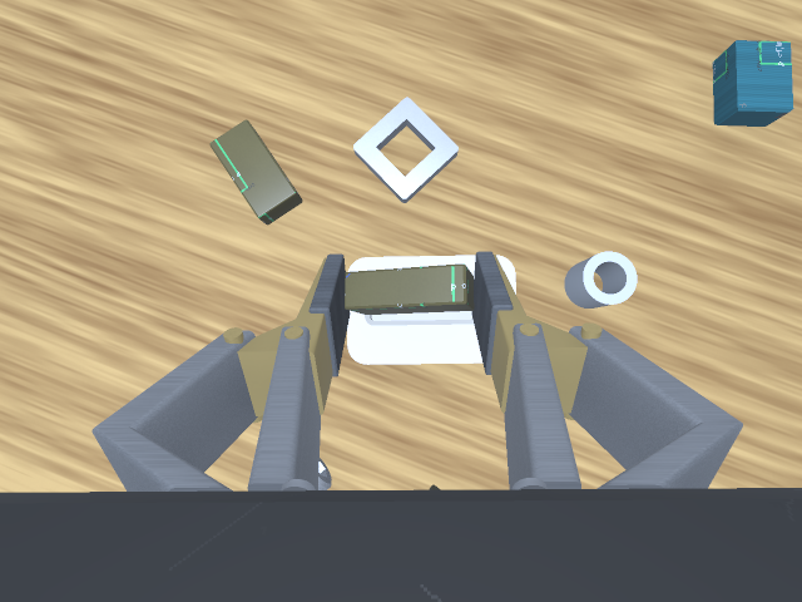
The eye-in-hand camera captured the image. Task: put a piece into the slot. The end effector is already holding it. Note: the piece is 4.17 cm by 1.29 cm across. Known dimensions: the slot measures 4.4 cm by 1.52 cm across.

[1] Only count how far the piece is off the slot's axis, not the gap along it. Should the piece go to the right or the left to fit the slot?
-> It should go to the right.
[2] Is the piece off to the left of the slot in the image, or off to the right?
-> It's off to the left.
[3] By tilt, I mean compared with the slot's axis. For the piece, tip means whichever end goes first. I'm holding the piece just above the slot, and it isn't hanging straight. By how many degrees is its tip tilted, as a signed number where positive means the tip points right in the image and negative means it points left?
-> 16°
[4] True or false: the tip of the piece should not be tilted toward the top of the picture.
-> False
